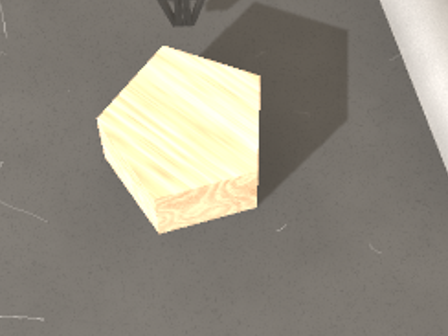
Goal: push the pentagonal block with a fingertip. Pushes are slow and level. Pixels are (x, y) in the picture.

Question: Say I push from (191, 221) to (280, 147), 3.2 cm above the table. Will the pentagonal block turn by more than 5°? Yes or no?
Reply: Yes
